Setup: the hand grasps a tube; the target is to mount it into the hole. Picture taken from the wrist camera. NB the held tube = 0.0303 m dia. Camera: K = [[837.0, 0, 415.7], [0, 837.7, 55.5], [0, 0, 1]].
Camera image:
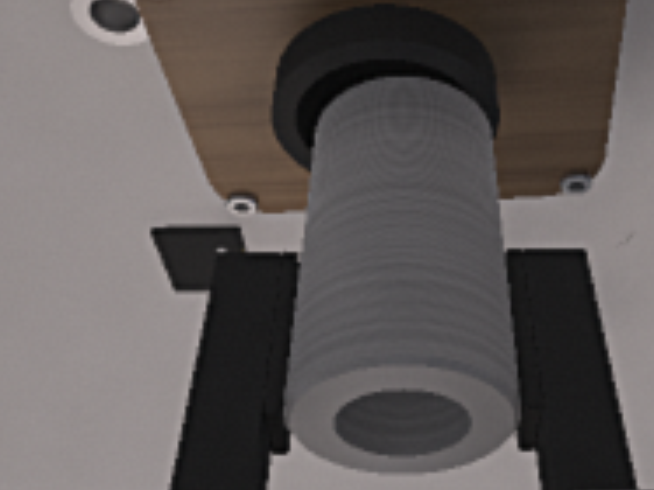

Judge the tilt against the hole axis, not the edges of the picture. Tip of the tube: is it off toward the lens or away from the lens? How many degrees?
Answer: Away from the lens, 5°
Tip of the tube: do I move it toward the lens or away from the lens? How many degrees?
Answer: Toward the lens, 5°
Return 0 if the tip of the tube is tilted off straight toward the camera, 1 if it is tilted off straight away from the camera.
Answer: 1
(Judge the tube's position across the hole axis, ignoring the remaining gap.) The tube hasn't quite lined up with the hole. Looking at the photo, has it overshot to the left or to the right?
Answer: It has overshot to the right.
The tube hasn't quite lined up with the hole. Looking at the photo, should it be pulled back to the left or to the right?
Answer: It should be pulled back to the left.
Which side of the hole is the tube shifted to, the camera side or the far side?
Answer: The far side, 3.6 mm.
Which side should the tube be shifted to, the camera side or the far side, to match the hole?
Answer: The camera side, 3.6 mm.
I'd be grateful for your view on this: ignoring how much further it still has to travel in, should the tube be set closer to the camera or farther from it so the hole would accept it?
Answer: closer
